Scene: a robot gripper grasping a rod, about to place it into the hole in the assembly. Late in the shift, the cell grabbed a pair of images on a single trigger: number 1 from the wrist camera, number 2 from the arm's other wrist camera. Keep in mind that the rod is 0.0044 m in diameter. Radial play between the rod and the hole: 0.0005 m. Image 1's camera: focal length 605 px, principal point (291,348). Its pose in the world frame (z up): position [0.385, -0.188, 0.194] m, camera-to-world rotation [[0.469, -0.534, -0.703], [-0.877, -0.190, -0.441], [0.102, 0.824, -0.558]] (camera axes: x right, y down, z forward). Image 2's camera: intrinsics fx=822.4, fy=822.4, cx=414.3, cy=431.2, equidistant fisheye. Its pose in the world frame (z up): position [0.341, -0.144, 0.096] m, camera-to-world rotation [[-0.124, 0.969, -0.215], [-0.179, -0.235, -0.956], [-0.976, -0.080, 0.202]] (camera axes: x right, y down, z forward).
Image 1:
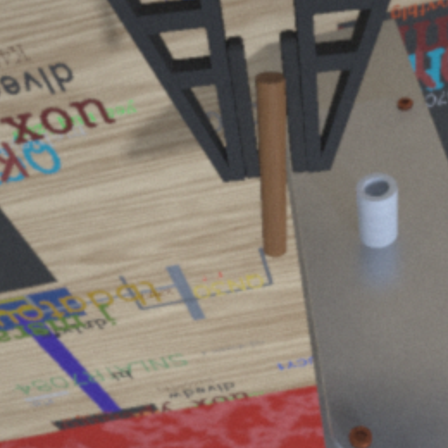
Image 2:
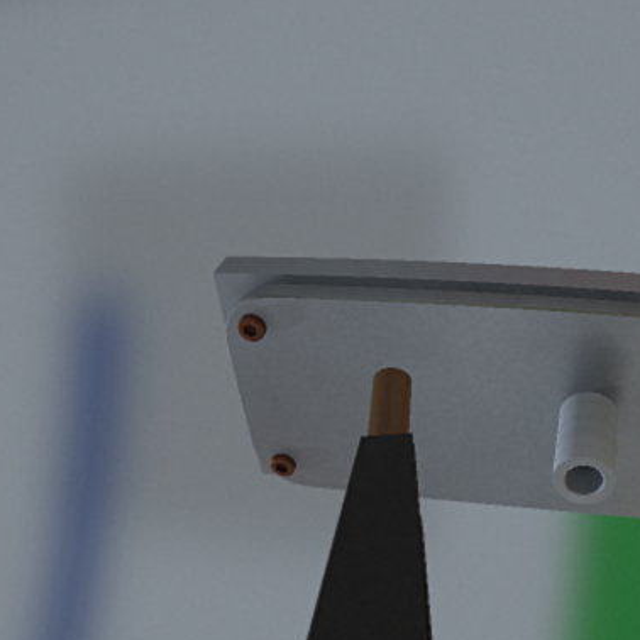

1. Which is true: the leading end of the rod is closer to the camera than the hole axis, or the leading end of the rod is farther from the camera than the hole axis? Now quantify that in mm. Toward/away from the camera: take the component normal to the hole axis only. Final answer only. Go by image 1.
Closer, 23.4 mm
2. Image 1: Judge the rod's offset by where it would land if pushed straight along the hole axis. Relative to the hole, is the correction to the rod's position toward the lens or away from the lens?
Away from the lens
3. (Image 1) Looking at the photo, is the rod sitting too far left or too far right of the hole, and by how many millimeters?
Too far left, 21.2 mm
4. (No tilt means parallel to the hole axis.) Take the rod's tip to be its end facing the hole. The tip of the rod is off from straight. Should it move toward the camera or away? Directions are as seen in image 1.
away
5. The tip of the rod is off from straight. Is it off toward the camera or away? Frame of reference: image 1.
toward
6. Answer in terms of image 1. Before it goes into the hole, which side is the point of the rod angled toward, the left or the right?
It's angled toward the left.
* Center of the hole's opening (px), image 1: (376,187)
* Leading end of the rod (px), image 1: (275,249)
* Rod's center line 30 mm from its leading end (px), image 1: (270,84)
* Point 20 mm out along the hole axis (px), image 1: (373,105)
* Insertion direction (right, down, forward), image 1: [0.14, 0.54, 0.83]
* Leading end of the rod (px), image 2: (392,381)
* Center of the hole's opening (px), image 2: (583,481)
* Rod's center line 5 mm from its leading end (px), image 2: (389,414)
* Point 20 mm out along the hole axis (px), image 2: (573,596)
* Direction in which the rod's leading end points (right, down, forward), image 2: [0.04, -0.76, 0.65]
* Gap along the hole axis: 10.1 mm
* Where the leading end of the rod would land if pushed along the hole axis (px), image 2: (411,332)
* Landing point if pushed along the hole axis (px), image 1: (283,284)
